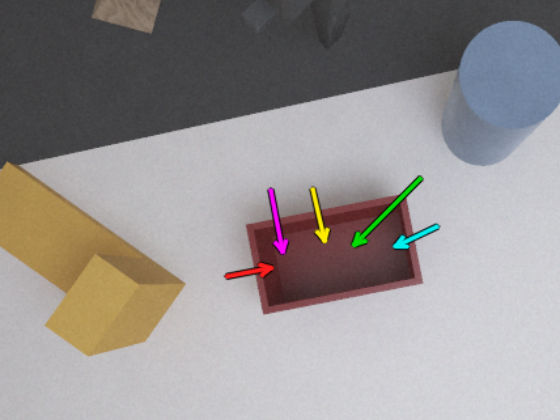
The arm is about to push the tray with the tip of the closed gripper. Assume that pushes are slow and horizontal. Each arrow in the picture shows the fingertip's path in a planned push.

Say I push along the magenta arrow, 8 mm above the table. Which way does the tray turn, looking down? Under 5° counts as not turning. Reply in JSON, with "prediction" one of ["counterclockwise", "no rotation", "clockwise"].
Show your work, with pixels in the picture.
The push goes from (270, 190) to (282, 252).
In the picture, it goes mostly down.
The center of mass is at (339, 256).
The push's line passes left of the center of mass.
Pushing down, left of the center of mass, turns it counterclockwise.
Answer: {"prediction": "counterclockwise"}
